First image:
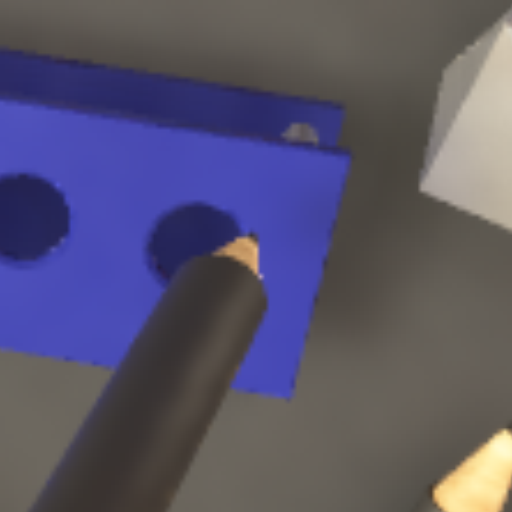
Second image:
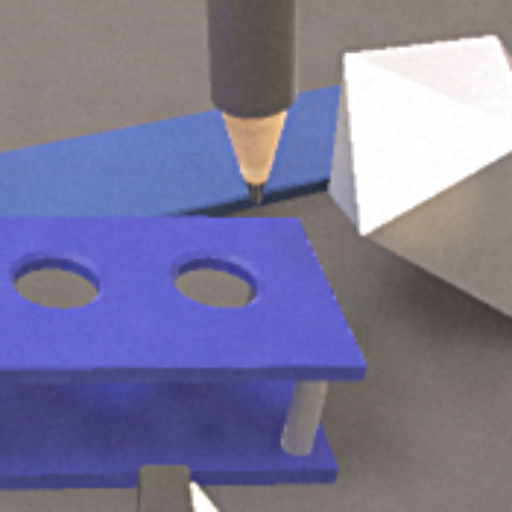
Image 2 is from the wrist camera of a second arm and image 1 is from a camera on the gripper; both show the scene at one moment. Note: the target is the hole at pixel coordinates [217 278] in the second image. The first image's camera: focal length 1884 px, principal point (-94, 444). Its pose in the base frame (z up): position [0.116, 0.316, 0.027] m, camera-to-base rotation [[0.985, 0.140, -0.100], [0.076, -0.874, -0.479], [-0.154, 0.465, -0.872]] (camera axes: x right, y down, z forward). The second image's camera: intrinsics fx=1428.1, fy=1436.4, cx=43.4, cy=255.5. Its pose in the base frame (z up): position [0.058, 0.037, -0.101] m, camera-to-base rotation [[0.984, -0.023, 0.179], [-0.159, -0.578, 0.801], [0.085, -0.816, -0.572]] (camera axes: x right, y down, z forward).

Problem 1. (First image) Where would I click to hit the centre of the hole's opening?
(197, 250)
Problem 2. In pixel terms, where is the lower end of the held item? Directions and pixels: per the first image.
(252, 236)
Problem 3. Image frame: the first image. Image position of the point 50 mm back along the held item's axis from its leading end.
(159, 402)
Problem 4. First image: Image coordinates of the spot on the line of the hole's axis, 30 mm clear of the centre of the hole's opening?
(193, 334)
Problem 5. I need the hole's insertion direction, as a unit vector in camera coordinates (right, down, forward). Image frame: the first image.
[0.15, -0.46, 0.87]
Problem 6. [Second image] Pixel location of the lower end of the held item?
(256, 201)
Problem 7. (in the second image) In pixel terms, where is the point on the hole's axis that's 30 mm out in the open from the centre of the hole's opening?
(248, 112)
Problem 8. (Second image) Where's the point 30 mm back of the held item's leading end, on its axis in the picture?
(252, 42)
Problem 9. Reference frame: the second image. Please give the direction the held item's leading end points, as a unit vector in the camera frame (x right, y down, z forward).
[0.11, 0.75, 0.65]
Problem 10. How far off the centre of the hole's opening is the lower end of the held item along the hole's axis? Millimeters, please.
9.8 mm
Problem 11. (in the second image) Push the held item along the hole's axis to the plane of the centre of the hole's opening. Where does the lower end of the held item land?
(246, 251)
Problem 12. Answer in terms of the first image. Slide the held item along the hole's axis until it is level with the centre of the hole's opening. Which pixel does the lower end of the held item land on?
(252, 211)
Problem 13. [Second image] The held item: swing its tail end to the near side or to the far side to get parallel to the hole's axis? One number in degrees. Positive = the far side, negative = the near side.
8
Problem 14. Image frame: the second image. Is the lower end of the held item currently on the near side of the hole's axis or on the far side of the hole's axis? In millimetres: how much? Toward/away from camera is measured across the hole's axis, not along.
far side, 9.0 mm
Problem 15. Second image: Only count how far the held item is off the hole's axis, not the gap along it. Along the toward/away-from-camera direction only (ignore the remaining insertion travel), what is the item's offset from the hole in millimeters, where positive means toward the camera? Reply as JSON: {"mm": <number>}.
{"mm": -9.0}
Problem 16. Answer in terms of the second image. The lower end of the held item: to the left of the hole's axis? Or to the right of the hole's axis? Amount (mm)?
right, 3.7 mm
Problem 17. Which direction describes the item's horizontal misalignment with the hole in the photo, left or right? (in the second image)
Right
